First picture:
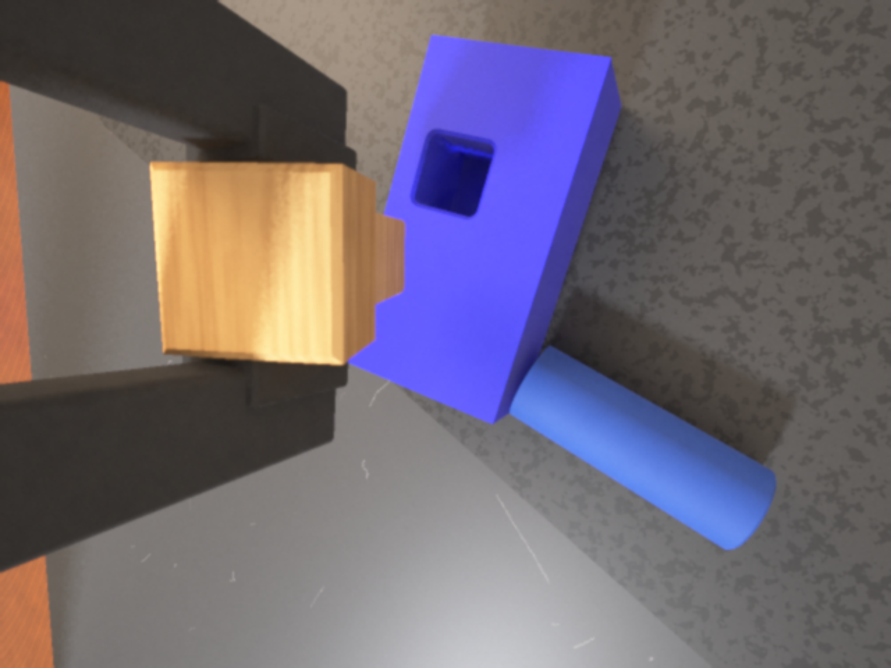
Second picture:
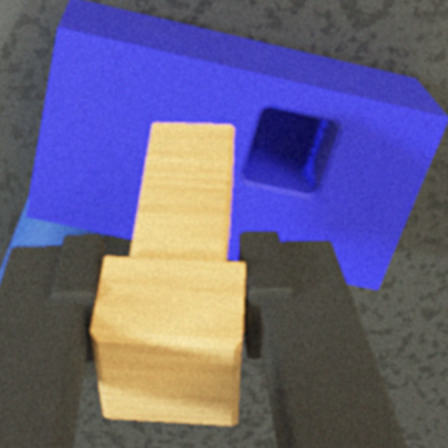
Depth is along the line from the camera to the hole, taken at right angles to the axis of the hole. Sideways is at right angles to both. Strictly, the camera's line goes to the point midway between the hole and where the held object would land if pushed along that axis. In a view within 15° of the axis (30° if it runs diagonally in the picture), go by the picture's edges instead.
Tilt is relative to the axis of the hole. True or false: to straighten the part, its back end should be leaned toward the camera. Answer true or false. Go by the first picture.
false
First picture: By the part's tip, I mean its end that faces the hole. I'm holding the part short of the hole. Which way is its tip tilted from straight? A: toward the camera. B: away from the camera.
B
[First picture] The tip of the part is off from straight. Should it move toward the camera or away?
toward
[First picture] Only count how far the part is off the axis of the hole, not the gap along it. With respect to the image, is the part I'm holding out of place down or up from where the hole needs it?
down
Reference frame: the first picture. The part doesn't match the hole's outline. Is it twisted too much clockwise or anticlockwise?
anticlockwise
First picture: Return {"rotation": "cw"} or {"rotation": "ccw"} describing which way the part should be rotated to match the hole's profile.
{"rotation": "cw"}
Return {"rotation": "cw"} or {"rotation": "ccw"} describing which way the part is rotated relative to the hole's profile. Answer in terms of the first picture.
{"rotation": "ccw"}
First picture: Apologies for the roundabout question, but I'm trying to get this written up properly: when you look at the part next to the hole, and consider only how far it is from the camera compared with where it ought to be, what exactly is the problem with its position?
It's too far from the camera
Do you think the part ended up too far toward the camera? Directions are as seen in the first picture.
No
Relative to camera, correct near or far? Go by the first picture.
Near
